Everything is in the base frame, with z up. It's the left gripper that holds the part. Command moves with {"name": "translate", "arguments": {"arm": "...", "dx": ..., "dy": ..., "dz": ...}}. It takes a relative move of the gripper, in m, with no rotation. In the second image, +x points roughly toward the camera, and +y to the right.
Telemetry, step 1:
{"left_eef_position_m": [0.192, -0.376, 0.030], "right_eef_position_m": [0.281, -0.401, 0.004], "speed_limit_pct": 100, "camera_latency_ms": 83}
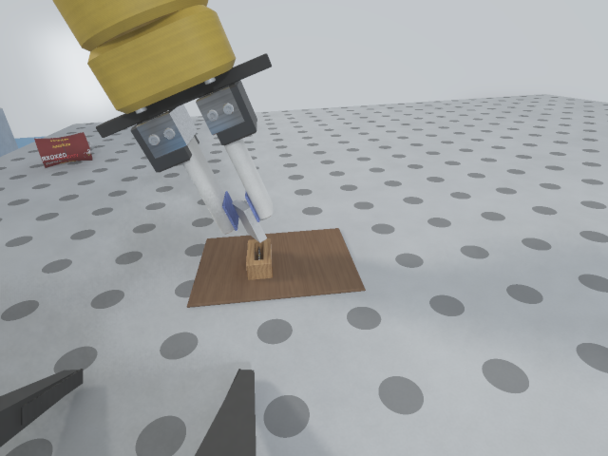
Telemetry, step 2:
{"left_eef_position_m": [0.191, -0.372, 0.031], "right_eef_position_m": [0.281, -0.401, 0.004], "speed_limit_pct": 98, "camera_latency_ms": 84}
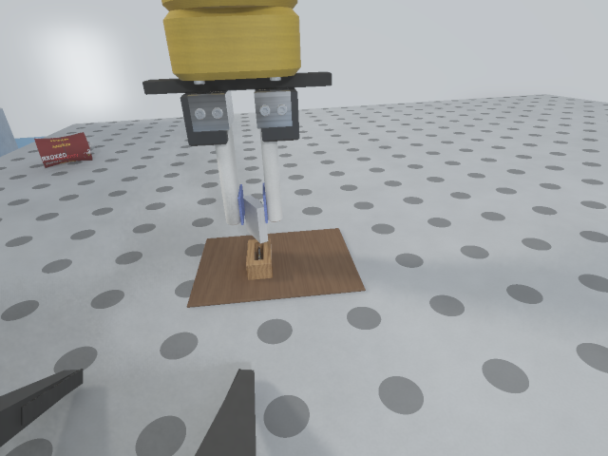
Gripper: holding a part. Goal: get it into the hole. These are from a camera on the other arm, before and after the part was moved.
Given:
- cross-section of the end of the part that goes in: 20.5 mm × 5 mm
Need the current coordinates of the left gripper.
[0.191, -0.372, 0.031]
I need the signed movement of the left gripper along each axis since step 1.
[-0.001, 0.004, 0.001]
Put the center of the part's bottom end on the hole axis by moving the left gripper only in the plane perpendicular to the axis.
{"name": "translate", "arguments": {"arm": "left", "dx": 0.008, "dy": 0.001, "dz": 0.000}}
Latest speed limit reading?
98%
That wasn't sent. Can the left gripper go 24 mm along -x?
{"name": "translate", "arguments": {"arm": "left", "dx": -0.024, "dy": 0.000, "dz": 0.000}}
